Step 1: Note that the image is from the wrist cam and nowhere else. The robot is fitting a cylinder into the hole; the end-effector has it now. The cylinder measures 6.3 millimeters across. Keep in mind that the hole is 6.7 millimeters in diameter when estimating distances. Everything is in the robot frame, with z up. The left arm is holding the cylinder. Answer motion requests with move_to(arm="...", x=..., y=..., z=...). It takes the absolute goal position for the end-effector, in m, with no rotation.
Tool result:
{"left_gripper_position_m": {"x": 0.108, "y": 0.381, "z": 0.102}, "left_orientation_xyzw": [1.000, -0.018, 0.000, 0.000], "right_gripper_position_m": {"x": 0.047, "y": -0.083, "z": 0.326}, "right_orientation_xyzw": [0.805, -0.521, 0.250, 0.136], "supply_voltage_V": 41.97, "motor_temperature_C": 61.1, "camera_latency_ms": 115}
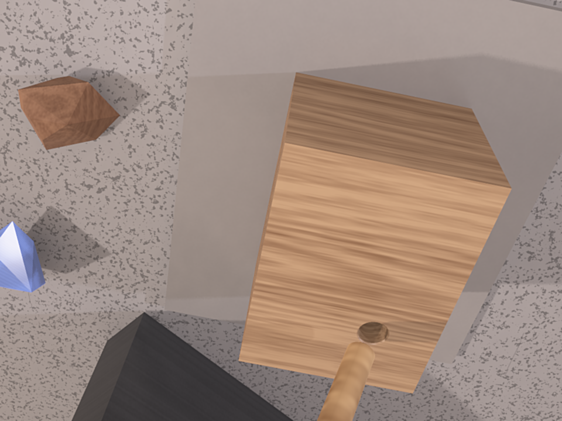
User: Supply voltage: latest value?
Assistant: 41.97 V

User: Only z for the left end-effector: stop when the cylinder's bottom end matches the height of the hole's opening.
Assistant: move_to(arm="left", x=0.108, y=0.381, z=0.097)
